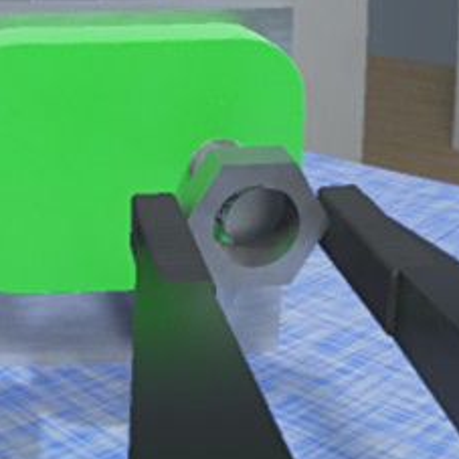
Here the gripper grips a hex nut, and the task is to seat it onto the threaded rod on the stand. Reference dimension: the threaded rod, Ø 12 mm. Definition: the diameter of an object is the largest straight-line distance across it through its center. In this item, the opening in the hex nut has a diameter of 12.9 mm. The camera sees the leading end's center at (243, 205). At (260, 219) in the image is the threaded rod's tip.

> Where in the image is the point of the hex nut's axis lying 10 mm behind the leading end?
(256, 226)
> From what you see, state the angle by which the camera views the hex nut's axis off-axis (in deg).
21.7
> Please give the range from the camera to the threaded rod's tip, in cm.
17.2 cm
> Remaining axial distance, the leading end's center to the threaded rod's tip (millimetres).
2.2 mm
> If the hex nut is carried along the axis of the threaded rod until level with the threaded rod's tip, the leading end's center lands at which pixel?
(240, 200)
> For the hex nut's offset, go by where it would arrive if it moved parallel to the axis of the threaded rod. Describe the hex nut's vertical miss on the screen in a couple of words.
Too far up
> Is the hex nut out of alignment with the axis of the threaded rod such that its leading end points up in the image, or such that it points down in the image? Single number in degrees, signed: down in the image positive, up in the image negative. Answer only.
0.2
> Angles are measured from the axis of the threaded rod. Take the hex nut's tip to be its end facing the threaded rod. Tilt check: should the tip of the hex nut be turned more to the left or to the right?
left
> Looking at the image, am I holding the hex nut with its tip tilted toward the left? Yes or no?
No
